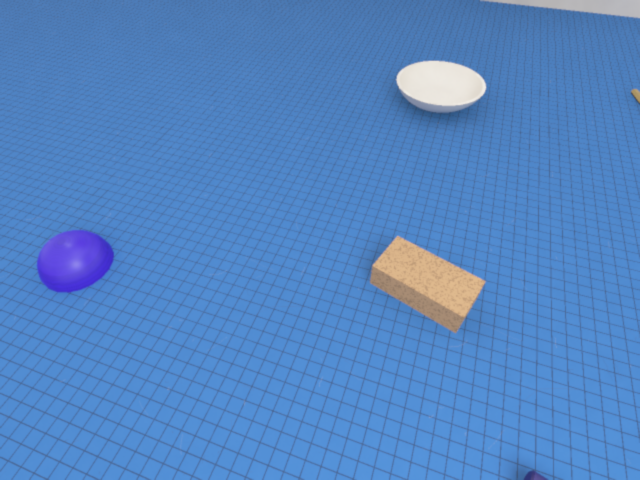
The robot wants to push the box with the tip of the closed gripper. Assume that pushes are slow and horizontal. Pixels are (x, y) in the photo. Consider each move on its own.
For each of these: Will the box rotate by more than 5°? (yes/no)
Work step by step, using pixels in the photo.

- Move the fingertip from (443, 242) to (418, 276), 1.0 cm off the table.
Center of mass: (425, 282)
Looking along the push, its line passes 0.6 cm right of the center of mass.
Pushing on the right turns it counterclockwise.
Answer: yes

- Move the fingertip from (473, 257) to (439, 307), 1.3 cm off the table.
Center of mass: (425, 282)
Looking along the push, its line passes 1.7 cm left of the center of mass.
Pushing on the left turns it clockwise.
Answer: yes
